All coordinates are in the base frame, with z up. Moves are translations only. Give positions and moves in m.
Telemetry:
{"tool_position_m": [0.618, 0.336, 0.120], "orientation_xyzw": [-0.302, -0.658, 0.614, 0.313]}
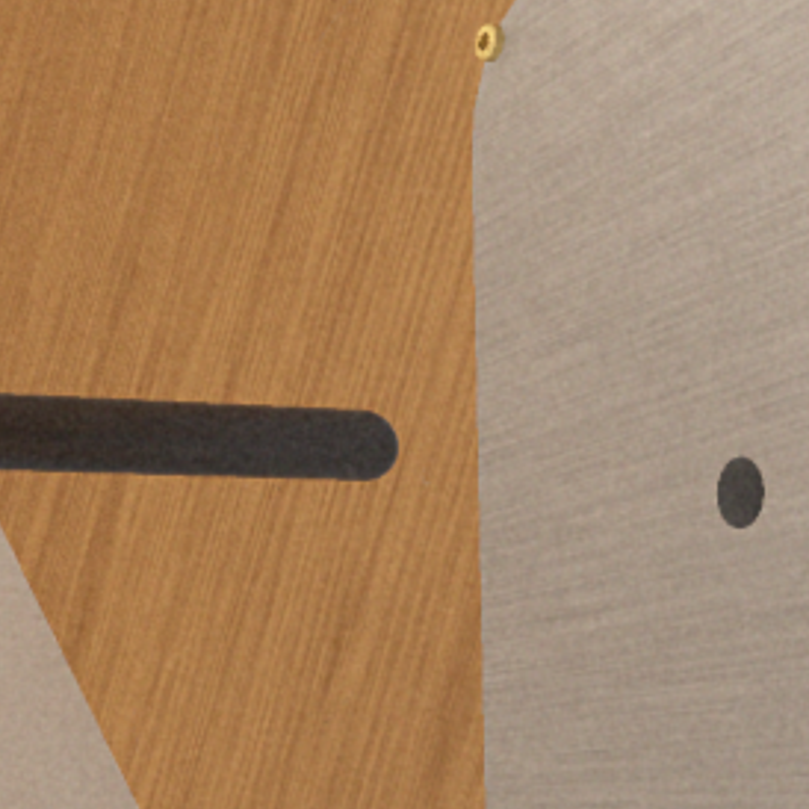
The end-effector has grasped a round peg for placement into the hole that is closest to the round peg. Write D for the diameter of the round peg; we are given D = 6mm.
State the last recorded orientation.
[-0.302, -0.658, 0.614, 0.313]

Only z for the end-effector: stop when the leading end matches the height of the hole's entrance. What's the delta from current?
[0.000, 0.000, -0.033]

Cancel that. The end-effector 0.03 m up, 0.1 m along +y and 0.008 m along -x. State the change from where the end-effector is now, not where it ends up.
[-0.008, 0.100, 0.030]
